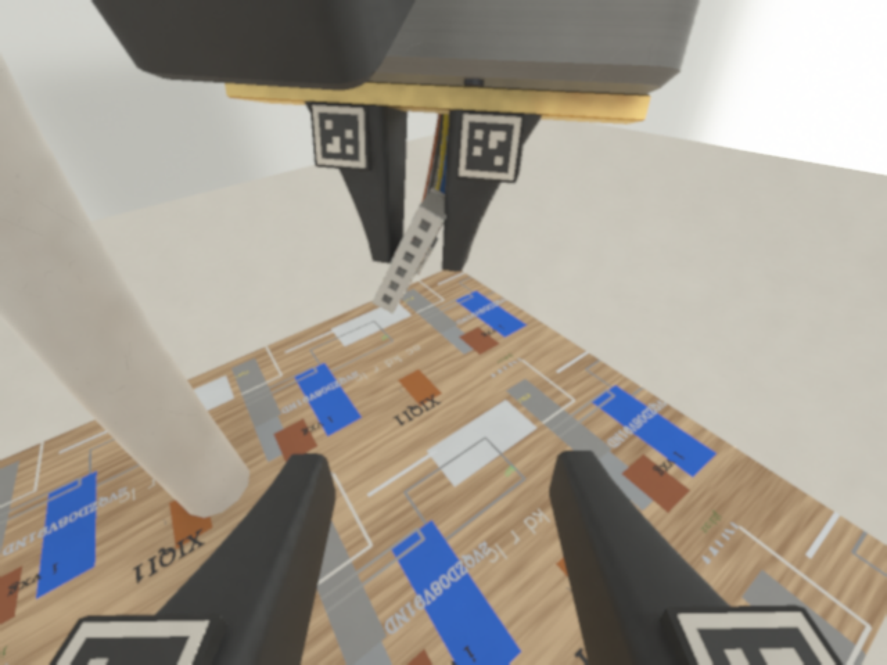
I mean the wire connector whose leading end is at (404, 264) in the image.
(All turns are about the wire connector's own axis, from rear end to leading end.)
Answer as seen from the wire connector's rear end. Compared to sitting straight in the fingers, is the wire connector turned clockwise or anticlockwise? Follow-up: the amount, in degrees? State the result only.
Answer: 26 degrees anticlockwise
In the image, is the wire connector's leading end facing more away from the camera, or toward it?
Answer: Toward
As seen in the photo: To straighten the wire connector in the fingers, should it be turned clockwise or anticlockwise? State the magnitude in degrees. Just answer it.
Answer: 26 degrees anticlockwise
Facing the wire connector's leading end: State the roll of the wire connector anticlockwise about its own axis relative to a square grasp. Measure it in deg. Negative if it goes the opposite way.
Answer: -26
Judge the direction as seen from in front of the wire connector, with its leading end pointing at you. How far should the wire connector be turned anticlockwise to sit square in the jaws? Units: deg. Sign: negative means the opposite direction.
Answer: 26
